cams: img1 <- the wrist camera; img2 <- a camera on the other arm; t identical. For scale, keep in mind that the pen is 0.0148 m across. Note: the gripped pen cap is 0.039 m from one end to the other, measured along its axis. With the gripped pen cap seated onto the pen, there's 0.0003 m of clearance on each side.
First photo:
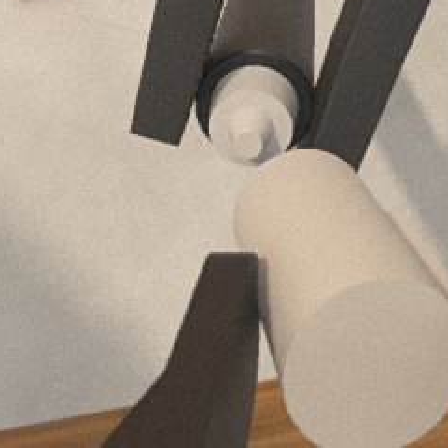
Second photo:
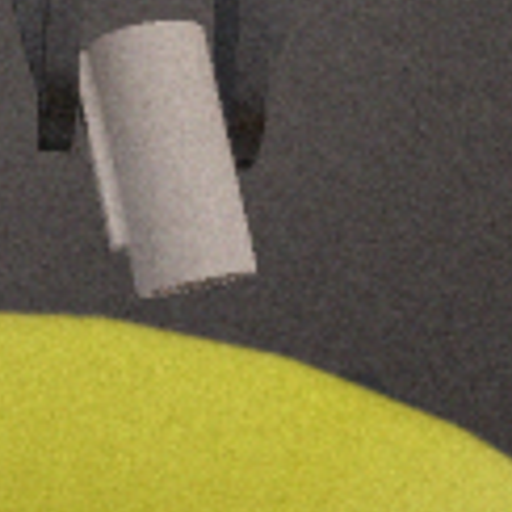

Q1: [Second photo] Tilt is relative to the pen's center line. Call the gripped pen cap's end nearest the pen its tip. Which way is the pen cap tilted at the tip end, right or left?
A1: Right
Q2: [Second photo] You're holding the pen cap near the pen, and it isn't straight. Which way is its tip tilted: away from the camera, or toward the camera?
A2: away
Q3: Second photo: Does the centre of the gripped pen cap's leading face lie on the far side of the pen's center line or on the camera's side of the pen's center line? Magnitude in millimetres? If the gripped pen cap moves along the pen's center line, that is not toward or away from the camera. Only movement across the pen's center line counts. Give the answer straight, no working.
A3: Far side, 2 mm
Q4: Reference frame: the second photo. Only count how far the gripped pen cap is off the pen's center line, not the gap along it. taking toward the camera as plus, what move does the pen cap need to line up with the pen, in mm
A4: +2 mm
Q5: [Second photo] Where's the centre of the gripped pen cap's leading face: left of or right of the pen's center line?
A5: Left
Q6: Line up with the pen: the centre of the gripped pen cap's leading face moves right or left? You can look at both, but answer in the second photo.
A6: Right
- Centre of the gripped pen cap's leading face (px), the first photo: [300, 213]
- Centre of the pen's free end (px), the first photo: [248, 145]
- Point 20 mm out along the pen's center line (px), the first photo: [237, 211]
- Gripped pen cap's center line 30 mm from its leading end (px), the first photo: [354, 321]
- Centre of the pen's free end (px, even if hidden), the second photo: [258, 364]
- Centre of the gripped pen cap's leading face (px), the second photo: [198, 285]
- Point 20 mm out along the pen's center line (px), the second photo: [253, 238]
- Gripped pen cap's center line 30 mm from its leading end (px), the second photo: [156, 99]
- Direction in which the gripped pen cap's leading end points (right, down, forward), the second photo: [0.22, 0.98, 0.03]
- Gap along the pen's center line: 13 mm
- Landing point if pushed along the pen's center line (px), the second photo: [200, 368]
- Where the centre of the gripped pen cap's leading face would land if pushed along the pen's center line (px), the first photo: [302, 170]
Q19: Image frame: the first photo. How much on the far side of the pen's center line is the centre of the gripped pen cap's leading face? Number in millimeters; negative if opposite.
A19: 3
